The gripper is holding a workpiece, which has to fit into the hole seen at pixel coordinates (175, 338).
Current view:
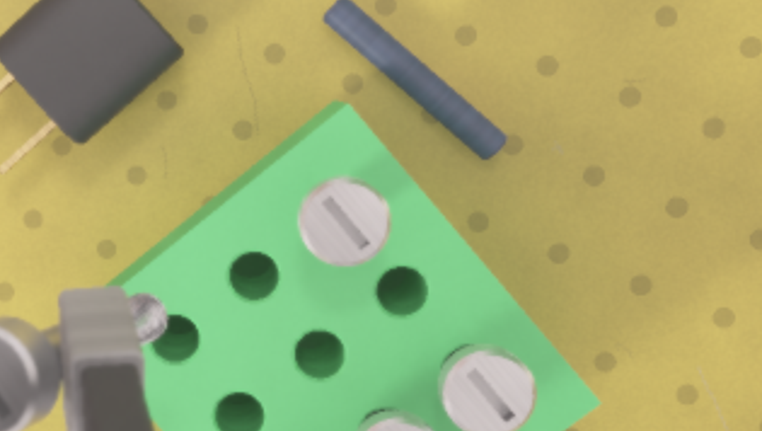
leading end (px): (145, 316)
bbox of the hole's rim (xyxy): [150, 314, 199, 362]
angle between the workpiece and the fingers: 35°
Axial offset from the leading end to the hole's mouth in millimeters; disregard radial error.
Can't tell exactly from nearly end-on: probably 18 to 47 mm. A look from the side would help.
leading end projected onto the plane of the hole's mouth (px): (155, 278)
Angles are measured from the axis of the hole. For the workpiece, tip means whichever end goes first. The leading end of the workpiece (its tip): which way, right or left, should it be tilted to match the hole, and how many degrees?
Left, 22°
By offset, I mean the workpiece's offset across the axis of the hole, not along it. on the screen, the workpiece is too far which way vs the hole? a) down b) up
b
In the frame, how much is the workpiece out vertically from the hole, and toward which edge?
11.3 mm, toward the top edge
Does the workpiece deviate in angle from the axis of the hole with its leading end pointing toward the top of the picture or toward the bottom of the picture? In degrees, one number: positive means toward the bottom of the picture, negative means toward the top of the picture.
-2
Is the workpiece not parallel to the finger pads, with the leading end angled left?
no
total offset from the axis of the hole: 11.9 mm
